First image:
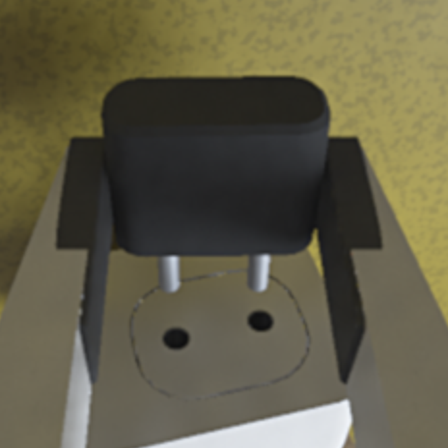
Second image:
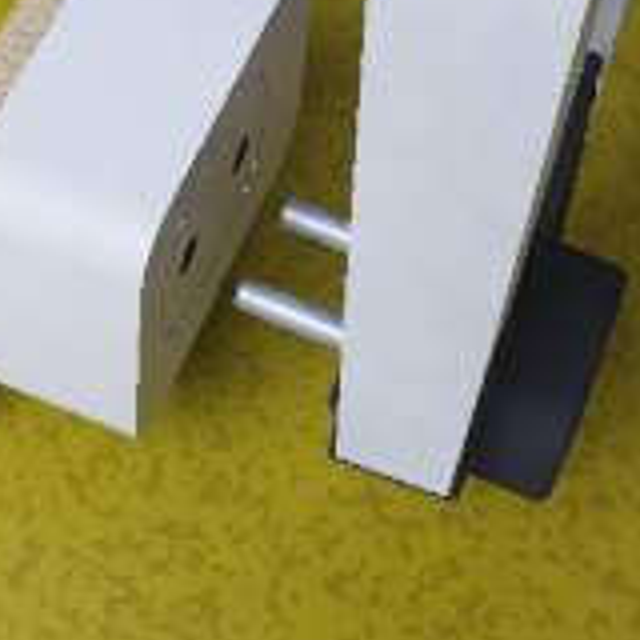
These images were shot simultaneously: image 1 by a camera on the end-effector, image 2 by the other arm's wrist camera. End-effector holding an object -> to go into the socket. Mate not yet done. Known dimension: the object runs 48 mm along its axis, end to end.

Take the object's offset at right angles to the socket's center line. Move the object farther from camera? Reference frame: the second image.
No

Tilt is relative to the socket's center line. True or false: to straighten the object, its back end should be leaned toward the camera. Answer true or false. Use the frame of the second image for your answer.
true

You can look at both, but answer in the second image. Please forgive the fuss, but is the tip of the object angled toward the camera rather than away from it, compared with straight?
Yes

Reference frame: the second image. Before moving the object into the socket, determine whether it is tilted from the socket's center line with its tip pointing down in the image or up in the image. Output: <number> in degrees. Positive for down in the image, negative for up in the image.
-2

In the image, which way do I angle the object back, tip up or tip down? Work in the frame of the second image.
Tip down

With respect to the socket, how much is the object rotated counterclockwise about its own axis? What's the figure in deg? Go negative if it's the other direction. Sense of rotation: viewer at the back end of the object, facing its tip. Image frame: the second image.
-13
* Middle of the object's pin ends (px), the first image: [212, 285]
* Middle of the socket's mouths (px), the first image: [218, 329]
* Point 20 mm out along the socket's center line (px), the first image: [221, 271]
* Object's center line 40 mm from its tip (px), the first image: [214, 137]
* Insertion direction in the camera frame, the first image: [0.01, 0.71, 0.71]
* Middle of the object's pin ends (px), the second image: [261, 249]
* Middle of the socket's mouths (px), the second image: [215, 204]
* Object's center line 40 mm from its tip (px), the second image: [532, 361]
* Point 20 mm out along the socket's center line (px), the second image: [350, 253]
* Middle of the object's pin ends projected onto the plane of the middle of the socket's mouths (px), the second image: [212, 231]
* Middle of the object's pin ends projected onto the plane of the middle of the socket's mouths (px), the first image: [212, 306]

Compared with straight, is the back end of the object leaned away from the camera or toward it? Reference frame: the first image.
Away from the camera

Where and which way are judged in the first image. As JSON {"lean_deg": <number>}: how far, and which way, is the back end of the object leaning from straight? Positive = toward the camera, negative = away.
{"lean_deg": -3}

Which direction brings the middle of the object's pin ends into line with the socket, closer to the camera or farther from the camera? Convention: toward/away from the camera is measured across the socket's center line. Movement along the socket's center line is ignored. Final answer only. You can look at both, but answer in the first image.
Closer
